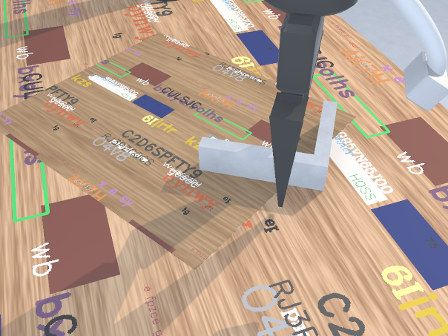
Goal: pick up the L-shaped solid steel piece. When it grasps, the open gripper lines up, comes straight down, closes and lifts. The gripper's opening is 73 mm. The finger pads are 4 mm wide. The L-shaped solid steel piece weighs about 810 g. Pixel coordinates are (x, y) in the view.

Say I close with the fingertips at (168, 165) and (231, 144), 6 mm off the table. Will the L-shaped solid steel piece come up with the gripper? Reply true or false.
false
